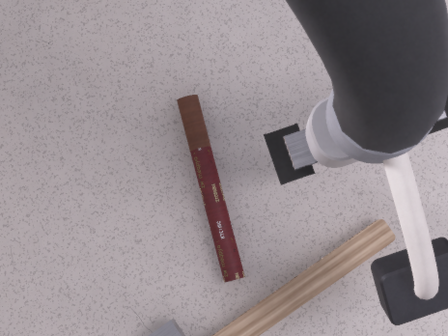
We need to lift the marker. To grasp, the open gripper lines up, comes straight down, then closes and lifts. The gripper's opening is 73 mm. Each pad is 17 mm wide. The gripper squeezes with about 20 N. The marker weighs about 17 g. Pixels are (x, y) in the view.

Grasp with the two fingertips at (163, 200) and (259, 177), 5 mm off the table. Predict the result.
It's held firmly, and lifts cleanly.
